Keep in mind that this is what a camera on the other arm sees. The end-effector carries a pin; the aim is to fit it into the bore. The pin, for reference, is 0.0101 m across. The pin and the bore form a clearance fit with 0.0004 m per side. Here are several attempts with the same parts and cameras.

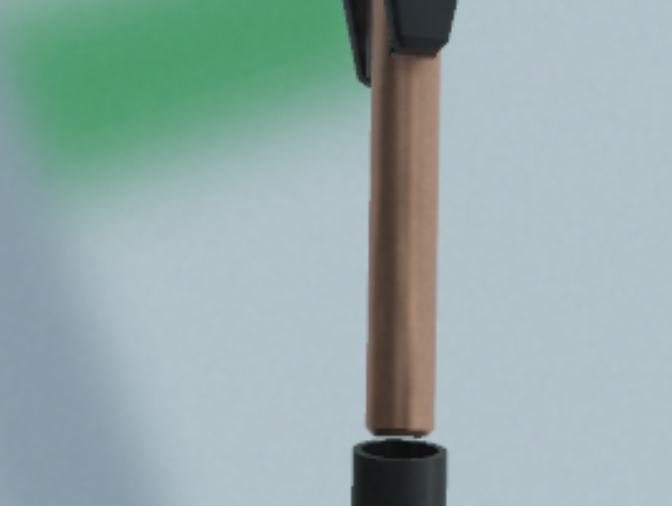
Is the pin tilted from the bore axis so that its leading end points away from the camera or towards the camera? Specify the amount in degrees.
12° towards
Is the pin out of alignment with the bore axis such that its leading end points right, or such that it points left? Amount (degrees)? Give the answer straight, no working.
0°
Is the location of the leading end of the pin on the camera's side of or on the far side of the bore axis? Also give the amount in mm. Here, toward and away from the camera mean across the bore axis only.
4.1 mm to the far side
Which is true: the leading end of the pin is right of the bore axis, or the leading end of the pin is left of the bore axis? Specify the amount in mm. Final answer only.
0.1 mm left
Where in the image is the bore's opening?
[399, 449]
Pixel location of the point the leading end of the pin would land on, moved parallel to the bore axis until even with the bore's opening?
[399, 442]
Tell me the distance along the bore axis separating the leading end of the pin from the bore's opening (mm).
0.9

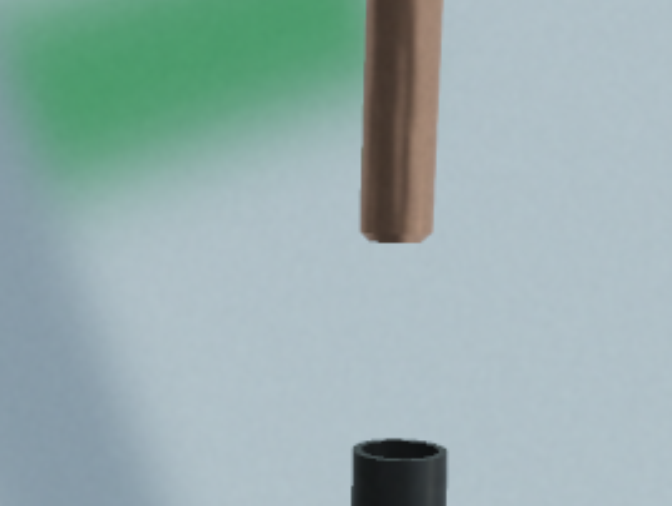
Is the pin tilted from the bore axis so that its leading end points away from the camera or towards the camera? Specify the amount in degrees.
3° away
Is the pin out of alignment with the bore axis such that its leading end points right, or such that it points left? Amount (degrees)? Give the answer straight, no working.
1° left
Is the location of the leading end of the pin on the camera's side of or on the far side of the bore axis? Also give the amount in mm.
1.0 mm to the far side
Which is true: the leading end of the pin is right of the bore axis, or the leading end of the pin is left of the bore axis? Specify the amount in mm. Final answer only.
1.3 mm left
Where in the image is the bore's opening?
[399, 449]
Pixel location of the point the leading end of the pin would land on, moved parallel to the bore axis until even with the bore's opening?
[390, 447]
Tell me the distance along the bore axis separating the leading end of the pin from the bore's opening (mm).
29.1

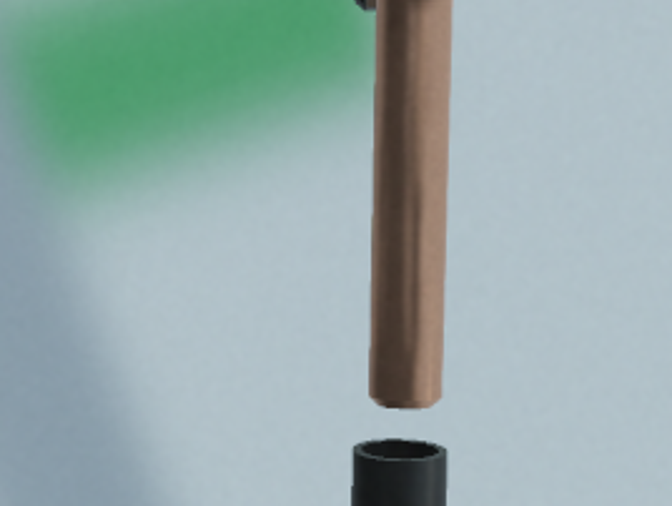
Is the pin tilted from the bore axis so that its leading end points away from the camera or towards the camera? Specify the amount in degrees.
4° towards
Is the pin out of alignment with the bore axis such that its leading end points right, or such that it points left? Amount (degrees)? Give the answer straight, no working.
0°
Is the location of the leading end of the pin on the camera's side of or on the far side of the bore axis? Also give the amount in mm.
3.0 mm to the camera's side
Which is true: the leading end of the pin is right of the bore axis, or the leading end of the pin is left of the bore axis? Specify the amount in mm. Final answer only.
0.5 mm right
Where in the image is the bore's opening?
[399, 449]
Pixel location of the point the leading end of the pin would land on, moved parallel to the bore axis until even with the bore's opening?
[403, 454]
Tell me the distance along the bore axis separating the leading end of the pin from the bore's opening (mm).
6.9

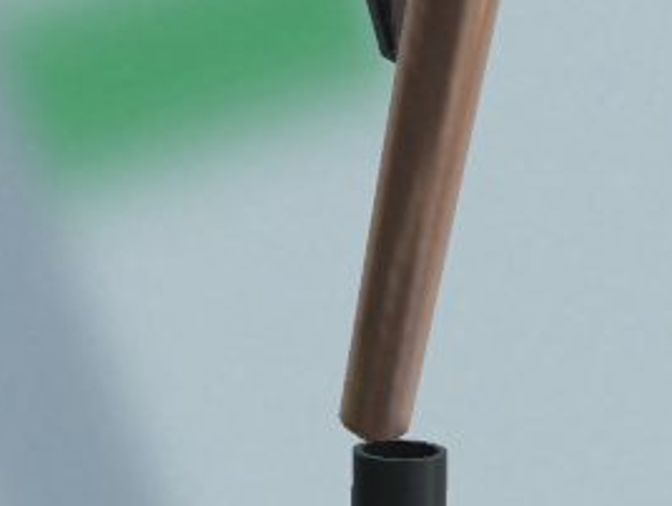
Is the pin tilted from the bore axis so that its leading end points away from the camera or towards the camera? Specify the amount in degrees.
22° away
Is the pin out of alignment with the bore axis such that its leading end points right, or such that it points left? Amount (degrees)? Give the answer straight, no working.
8° left
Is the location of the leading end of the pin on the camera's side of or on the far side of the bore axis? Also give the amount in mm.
1.0 mm to the camera's side
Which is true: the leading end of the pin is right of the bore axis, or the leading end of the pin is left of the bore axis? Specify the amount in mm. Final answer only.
3.8 mm left
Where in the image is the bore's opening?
[399, 449]
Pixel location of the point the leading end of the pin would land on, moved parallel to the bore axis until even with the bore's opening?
[372, 450]
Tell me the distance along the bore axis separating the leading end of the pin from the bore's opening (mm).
3.4

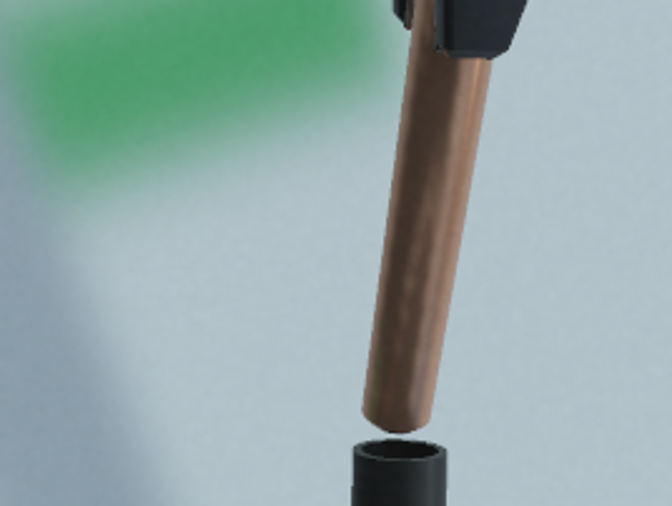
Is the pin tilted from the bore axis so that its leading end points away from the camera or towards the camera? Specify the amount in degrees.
20° away
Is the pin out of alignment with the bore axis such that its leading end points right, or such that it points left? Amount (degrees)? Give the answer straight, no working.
6° left
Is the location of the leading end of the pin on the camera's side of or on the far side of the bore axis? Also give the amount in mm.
4.7 mm to the far side
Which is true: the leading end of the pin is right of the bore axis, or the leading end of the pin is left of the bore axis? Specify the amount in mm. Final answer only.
0.8 mm left
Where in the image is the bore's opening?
[399, 449]
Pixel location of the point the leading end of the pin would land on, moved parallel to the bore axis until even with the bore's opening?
[394, 441]
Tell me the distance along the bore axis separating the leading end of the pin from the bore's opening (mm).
3.3

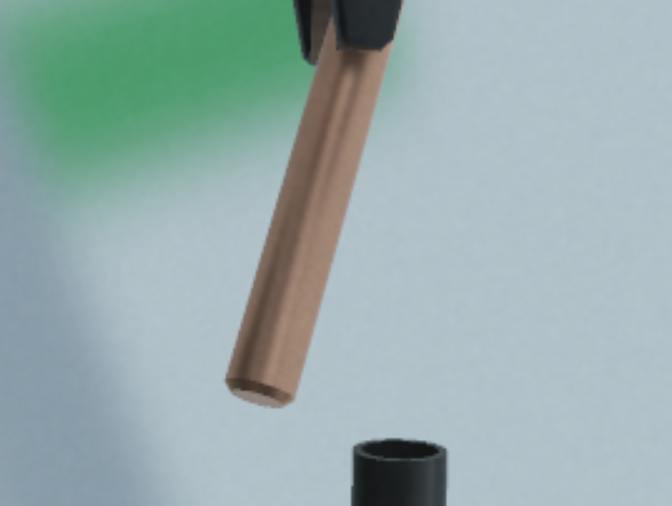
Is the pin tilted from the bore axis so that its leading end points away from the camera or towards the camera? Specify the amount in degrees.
24° towards
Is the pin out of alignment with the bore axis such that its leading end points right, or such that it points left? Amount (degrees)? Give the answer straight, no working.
14° left
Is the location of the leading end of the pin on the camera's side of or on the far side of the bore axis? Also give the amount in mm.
4.6 mm to the camera's side
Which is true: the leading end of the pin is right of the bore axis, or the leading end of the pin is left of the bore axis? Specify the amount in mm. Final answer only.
19.8 mm left
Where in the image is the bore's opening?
[399, 449]
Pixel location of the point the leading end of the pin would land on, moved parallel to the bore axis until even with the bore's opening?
[257, 455]
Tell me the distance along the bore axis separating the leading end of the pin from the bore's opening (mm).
7.9

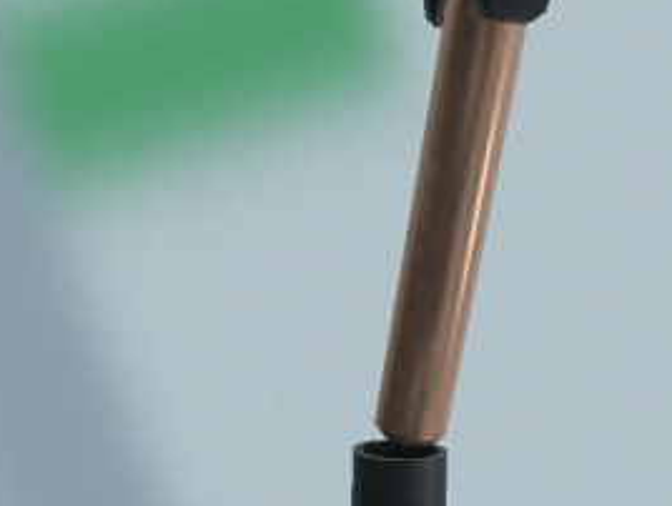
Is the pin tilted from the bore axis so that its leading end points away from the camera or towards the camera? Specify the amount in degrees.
7° away
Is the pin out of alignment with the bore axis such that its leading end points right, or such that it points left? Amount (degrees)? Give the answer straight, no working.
8° left
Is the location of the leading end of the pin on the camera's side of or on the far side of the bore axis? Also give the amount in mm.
3.1 mm to the camera's side
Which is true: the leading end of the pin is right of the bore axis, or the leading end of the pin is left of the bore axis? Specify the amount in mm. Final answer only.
1.2 mm right
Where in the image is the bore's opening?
[399, 449]
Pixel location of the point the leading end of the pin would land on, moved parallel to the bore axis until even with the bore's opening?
[408, 455]
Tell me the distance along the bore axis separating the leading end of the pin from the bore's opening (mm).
2.8
